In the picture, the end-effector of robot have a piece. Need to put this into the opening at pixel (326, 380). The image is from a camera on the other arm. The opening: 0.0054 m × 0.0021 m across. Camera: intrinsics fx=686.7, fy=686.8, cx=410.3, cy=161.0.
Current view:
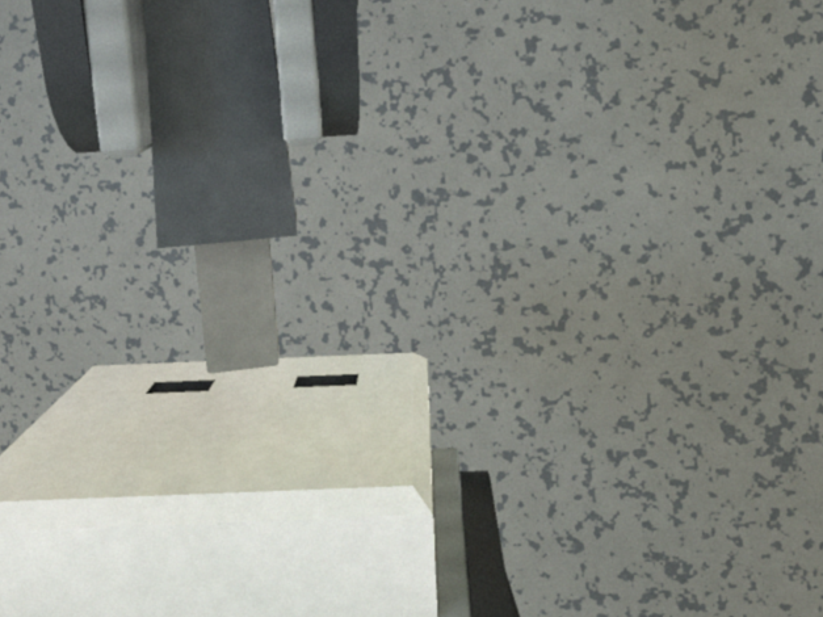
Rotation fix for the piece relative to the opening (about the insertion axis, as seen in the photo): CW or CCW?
CW

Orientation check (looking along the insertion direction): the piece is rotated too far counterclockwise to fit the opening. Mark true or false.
True

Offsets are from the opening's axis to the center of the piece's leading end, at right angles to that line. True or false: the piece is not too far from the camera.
True

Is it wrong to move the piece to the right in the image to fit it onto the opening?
No

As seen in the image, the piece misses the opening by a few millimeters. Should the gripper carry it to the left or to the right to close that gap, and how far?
To the right, 6.0 mm
